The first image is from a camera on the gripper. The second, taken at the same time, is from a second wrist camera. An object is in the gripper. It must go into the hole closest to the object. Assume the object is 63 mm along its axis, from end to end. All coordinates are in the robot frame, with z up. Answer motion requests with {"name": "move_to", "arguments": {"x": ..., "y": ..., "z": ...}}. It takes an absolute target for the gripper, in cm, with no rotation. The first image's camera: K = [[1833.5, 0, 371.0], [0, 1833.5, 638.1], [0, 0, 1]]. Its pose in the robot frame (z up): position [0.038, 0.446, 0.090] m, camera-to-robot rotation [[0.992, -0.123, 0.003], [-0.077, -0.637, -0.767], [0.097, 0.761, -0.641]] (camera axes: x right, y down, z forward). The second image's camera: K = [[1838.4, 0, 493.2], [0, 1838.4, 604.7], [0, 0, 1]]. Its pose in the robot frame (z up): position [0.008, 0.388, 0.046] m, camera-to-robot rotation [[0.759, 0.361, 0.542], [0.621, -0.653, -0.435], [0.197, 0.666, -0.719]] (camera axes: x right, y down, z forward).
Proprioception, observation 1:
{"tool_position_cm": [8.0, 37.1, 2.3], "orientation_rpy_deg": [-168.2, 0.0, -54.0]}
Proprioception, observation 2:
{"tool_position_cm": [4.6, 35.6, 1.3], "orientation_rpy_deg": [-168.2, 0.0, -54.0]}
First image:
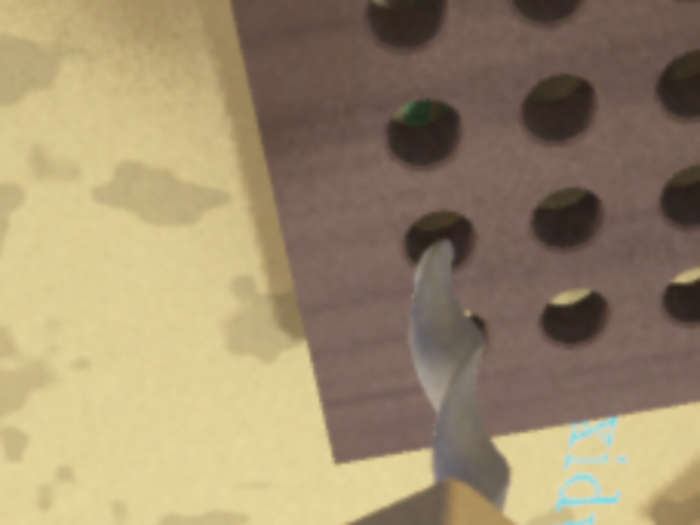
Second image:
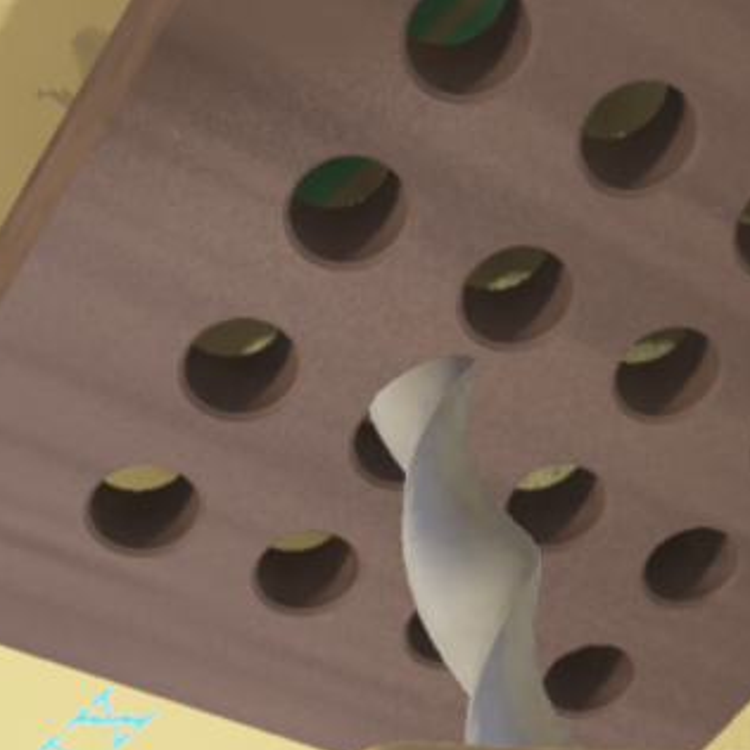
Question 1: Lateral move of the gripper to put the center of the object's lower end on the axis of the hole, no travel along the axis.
{"name": "move_to", "arguments": {"x": 4.8, "y": 35.3, "z": 1.3}}
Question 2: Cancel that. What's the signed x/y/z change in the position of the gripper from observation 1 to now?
[-3.4, -1.5, -1.0]
